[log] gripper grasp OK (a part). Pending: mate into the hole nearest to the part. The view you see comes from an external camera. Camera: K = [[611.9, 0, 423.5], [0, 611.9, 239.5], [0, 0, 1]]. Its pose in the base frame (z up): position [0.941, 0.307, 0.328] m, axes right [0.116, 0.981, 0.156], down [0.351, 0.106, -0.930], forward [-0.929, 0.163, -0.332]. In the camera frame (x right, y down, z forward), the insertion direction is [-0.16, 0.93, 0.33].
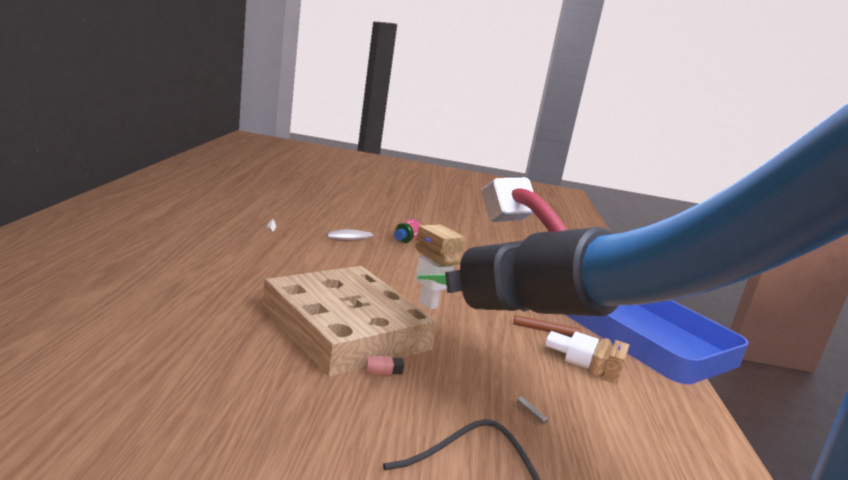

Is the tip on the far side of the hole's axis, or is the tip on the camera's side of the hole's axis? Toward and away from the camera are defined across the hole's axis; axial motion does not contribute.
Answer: far side
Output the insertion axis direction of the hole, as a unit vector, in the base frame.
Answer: [0.00, 0.00, -1.00]
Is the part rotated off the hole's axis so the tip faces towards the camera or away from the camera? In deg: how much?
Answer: towards, 2 degrees
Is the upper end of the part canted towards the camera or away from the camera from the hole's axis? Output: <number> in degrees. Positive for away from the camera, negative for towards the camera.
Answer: 2
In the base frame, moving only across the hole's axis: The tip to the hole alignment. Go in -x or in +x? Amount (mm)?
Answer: Unclear from this view: somewhere between 0.0 mm and 10.0 mm +x. I'd look again from closer, or from another side.
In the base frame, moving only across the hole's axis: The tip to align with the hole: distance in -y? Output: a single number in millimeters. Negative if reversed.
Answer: 12.0
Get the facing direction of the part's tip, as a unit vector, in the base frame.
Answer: [0.04, -0.02, -1.00]
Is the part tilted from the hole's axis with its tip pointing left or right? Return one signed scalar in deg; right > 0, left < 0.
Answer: -1
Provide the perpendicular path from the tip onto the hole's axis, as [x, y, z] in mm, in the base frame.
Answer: [7.9, -12.0, 0.0]
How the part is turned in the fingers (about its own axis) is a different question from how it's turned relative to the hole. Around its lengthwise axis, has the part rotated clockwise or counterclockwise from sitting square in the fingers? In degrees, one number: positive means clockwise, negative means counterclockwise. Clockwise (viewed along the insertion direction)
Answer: 0
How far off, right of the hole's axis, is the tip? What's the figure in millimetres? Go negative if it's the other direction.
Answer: 10.3
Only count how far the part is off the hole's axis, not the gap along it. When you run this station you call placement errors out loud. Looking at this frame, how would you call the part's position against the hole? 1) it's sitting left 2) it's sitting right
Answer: 2
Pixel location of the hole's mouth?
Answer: [416, 314]
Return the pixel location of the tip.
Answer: [427, 304]
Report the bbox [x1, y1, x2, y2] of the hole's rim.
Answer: [405, 308, 428, 320]
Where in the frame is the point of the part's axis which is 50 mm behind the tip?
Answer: [436, 261]
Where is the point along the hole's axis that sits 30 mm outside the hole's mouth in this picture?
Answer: [420, 288]
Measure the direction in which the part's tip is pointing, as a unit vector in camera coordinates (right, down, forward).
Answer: [-0.18, 0.94, 0.29]
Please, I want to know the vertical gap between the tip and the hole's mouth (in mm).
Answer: 8.2 mm
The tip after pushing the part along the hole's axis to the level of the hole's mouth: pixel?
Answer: [426, 311]
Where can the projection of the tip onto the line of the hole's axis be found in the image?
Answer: [417, 307]
